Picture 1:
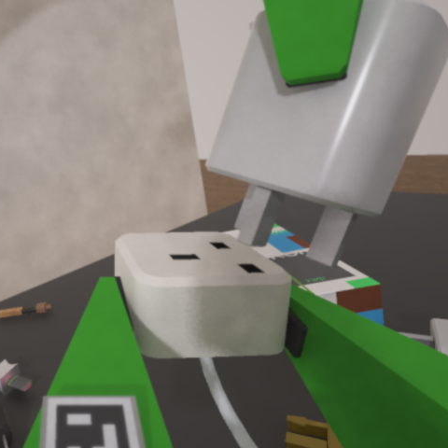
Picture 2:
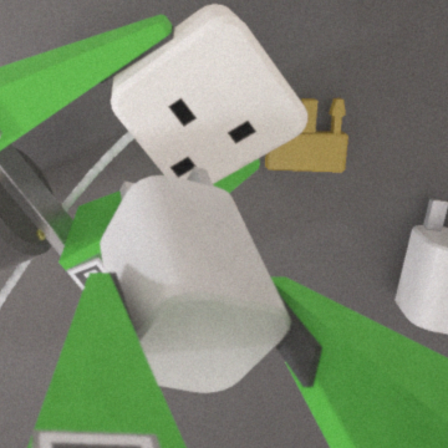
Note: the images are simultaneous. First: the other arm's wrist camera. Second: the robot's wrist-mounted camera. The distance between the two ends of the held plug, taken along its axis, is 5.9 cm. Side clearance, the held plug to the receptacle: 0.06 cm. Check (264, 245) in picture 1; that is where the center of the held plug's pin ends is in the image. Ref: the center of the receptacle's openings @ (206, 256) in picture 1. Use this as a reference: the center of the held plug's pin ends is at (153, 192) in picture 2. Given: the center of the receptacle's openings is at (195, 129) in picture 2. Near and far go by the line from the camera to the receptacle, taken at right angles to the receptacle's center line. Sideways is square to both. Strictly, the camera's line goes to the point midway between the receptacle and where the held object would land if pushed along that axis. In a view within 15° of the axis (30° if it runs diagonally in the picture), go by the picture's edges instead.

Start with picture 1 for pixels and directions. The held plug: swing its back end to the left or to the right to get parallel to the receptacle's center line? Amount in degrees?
left, 14 deg

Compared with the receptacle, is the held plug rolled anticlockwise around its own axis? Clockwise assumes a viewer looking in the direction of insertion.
yes

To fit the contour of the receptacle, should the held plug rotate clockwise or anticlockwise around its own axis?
clockwise

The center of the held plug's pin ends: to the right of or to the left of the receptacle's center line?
right

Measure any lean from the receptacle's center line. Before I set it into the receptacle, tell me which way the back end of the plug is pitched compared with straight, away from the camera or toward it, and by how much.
Away from the camera by 7°

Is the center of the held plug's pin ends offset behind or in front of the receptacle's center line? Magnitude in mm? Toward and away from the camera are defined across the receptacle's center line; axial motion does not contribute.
in front, 16 mm
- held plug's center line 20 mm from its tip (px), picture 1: (290, 176)
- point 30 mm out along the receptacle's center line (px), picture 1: (212, 168)
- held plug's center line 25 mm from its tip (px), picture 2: (170, 246)
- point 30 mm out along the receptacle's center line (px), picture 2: (207, 167)
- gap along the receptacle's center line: 11 mm
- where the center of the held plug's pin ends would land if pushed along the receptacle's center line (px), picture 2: (152, 177)
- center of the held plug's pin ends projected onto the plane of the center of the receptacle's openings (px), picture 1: (260, 282)

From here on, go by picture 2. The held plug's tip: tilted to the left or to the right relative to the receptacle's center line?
left

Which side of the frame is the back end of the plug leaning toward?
Right
